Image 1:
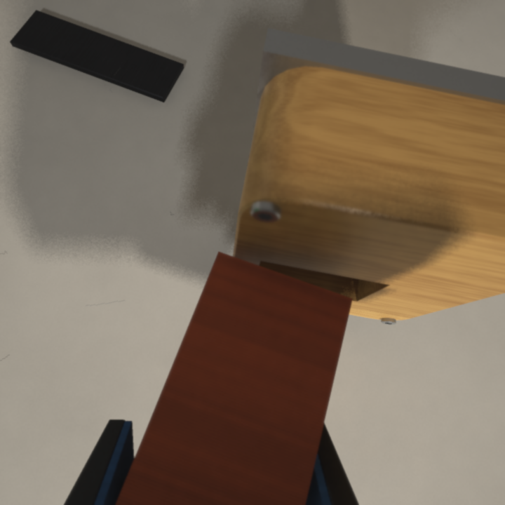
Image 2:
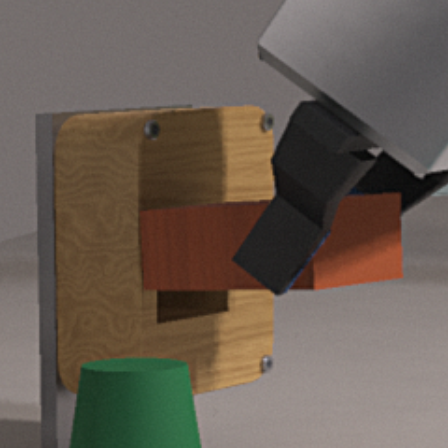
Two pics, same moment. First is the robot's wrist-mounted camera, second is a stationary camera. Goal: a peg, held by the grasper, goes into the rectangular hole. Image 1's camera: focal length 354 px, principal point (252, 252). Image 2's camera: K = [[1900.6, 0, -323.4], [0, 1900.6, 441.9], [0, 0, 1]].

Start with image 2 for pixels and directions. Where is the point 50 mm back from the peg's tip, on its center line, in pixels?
(314, 242)

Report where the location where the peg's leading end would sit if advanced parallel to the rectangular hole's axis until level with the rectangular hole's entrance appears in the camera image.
(168, 245)

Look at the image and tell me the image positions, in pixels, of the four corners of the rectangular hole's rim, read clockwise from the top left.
(156, 239), (228, 230), (228, 311), (156, 324)

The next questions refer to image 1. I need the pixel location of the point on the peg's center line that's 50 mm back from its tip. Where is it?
(215, 481)

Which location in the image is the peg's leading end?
(277, 287)

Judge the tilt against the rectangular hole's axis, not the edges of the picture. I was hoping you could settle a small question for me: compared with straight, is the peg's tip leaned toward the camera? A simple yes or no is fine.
No

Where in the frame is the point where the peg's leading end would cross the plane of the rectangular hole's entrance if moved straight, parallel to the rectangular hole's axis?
(280, 266)

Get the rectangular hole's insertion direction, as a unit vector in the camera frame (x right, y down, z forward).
[0.16, -0.93, 0.33]

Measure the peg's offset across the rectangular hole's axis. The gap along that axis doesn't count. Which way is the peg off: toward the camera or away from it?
Toward the camera, 13.1 mm.

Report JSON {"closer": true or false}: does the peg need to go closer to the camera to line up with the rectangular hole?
{"closer": false}

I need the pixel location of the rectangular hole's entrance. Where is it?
(314, 283)

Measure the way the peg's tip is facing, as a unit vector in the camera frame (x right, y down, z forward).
[0.32, -0.87, 0.37]

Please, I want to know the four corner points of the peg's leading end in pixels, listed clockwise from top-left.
(218, 251), (352, 298), (325, 317), (217, 278)

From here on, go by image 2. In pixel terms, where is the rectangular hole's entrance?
(193, 276)

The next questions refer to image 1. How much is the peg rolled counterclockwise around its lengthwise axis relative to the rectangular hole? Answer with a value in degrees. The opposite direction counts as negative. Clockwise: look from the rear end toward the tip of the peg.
0

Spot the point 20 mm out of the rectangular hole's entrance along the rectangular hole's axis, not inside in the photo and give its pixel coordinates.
(307, 346)

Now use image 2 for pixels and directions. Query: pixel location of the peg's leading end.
(185, 245)

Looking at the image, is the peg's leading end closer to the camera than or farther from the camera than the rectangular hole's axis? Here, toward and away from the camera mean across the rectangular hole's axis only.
Closer

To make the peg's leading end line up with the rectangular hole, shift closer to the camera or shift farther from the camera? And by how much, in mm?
Farther, 14.1 mm
